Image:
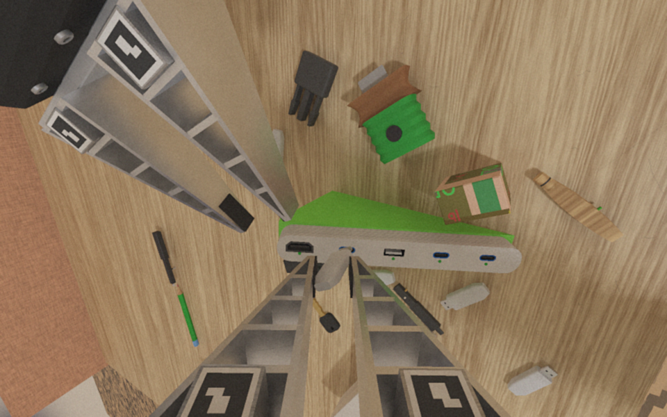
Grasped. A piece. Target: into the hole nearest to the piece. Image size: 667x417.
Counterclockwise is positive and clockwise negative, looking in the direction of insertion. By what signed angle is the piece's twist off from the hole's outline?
+29°
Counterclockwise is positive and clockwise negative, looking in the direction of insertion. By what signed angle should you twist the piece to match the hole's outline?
-29°
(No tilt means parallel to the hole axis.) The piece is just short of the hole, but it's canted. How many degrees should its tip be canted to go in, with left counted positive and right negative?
+19°
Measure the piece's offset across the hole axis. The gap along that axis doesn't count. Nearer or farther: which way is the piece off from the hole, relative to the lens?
Nearer
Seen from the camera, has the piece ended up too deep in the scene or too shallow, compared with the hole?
Too shallow
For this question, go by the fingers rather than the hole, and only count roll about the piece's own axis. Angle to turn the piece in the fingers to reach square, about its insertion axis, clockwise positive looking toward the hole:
+26°
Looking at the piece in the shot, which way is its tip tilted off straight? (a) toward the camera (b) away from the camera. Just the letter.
b
